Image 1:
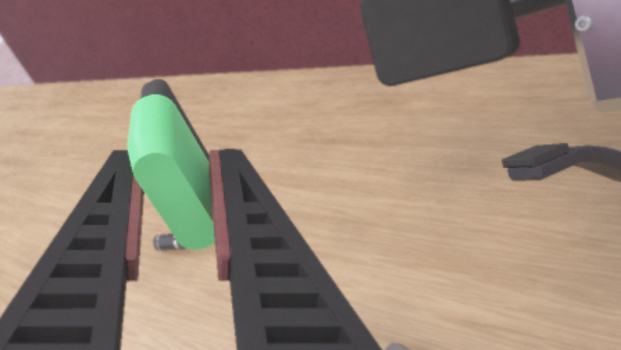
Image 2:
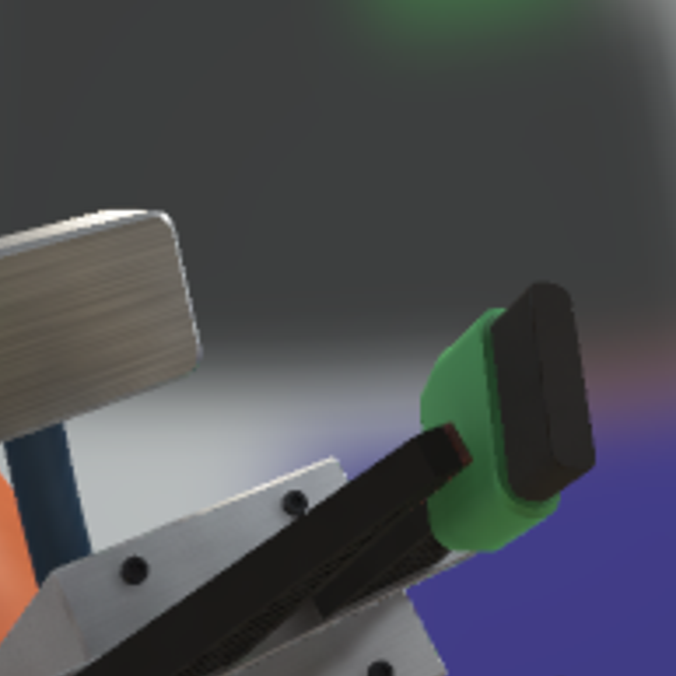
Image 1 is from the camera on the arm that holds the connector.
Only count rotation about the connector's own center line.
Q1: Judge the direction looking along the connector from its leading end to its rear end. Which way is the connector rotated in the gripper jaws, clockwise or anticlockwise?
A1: Clockwise
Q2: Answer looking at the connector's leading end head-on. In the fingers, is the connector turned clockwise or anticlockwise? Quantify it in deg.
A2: Clockwise, 27 degrees
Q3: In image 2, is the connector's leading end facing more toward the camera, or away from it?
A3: Toward
